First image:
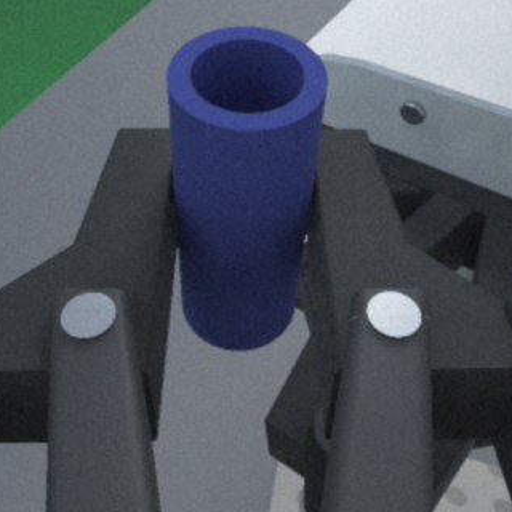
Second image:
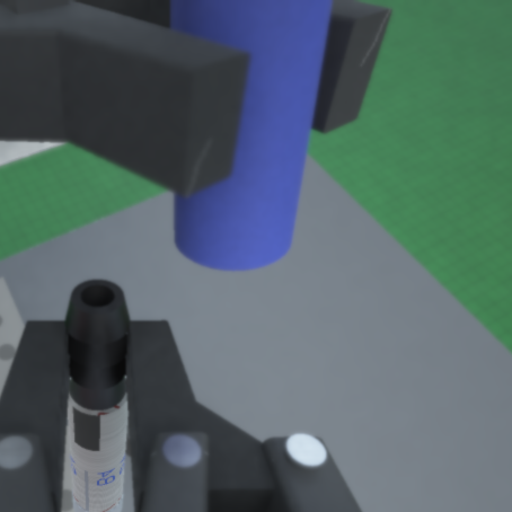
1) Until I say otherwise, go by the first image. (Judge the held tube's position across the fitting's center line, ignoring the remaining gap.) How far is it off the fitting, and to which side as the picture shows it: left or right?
14.5 mm to the left
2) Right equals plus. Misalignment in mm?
-14.5 mm
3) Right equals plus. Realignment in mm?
14.5 mm
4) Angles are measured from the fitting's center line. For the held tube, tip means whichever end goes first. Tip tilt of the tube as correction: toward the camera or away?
As correction, the tip should be tilted 5° toward the camera.
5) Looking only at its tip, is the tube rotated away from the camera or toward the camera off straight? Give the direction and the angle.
Away from the camera, 5°
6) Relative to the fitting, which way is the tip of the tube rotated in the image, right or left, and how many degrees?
Left, 4 degrees
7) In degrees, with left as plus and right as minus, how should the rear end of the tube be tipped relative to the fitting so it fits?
+4°
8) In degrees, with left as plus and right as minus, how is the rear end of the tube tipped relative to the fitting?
-4°
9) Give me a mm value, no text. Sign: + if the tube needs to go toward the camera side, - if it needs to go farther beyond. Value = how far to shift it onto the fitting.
11.7
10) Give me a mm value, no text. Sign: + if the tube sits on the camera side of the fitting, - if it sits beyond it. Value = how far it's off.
-11.7
